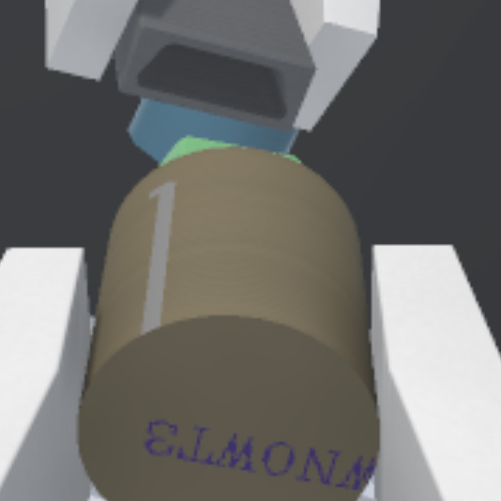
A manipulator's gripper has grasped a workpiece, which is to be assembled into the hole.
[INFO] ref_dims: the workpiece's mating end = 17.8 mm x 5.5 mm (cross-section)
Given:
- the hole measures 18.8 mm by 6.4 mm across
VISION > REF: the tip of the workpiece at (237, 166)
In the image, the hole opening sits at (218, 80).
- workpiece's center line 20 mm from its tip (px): (233, 263)
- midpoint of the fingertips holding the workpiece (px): (230, 344)
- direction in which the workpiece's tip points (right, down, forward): [0.04, -0.47, 0.88]
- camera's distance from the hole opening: 16.8 cm
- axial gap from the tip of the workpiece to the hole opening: 11.3 mm
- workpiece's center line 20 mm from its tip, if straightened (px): (263, 270)
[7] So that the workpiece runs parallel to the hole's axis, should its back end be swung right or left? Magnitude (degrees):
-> 8 degrees right
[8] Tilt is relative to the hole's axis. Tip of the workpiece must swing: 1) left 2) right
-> 1
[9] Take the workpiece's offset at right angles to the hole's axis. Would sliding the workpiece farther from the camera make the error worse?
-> Yes
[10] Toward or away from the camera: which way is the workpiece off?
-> Away from the camera
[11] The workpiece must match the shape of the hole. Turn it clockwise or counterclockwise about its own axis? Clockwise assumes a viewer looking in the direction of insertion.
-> clockwise
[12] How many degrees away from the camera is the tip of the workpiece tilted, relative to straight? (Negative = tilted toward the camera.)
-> 5°
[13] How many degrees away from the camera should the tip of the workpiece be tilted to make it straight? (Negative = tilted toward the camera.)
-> -5°
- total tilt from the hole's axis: 9 degrees
